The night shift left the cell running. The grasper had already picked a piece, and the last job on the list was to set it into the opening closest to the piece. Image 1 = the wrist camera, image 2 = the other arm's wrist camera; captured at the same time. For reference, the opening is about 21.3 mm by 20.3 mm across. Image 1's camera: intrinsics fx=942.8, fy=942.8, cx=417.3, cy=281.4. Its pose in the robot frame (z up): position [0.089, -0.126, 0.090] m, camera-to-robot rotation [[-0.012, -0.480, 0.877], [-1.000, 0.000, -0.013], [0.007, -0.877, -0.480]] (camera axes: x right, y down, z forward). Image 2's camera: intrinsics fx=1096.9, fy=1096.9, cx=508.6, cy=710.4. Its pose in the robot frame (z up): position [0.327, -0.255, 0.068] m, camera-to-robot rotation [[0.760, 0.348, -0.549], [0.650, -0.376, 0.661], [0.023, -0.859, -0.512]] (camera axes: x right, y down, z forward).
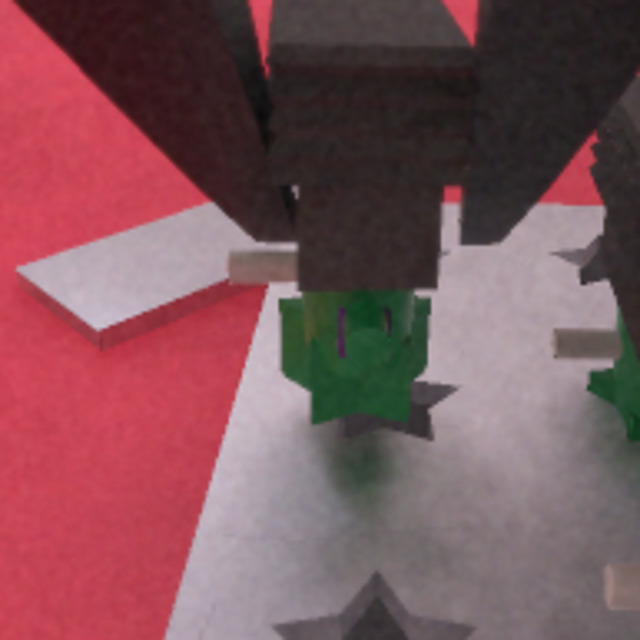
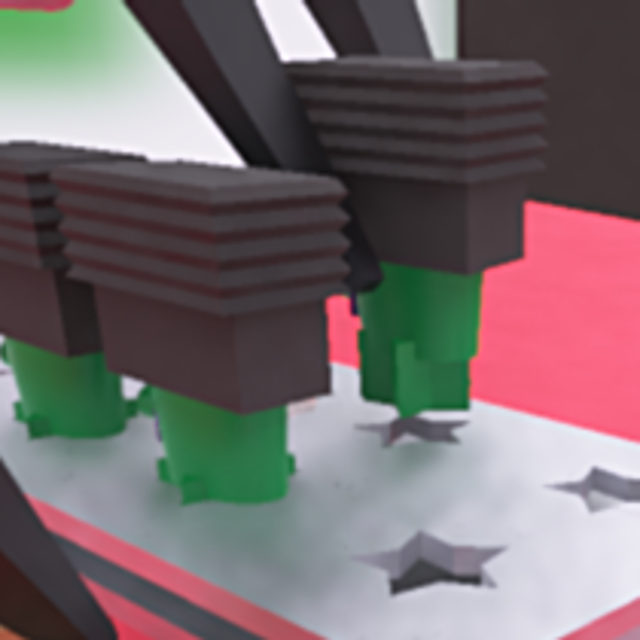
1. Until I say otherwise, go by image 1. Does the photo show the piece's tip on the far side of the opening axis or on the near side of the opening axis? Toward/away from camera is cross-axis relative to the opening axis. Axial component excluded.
Near side

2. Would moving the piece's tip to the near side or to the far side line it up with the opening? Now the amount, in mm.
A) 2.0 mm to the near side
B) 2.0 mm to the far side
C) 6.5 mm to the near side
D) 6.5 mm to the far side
B

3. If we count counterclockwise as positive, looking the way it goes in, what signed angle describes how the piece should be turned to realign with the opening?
-7°

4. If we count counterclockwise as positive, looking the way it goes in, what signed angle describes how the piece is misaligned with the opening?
7°

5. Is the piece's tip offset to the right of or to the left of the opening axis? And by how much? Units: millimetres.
Left, 4.2 mm

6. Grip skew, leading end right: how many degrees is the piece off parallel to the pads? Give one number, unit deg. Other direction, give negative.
-2
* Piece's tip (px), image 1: (355, 388)
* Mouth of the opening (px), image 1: (386, 400)
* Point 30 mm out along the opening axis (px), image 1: (384, 201)
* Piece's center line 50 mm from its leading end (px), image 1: (364, 9)
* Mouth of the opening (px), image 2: (414, 429)
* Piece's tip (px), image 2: (422, 401)
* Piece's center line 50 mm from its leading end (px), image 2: (409, 64)
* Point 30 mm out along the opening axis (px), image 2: (410, 239)
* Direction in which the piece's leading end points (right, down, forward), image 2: [-0.01, 0.84, 0.55]
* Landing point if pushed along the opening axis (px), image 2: (422, 422)
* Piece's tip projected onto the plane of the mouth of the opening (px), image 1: (356, 410)
